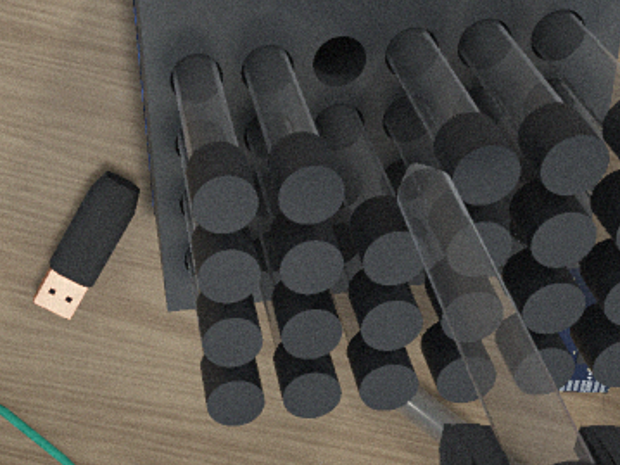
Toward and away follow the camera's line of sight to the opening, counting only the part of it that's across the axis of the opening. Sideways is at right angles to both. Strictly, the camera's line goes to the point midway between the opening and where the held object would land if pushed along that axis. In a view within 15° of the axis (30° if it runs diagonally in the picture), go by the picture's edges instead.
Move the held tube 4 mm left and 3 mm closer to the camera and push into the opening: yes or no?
Yes. It's already straight, so go ahead.
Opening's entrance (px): [339, 61]
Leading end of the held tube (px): [414, 169]
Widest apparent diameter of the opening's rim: 56 px
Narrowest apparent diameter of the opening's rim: 48 px
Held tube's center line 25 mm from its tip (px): [447, 240]
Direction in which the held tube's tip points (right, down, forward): [0.01, -0.60, 0.80]
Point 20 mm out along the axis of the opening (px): [358, 101]
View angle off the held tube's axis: 31 degrees
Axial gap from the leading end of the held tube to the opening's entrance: 48 mm
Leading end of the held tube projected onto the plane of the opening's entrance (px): [360, 63]
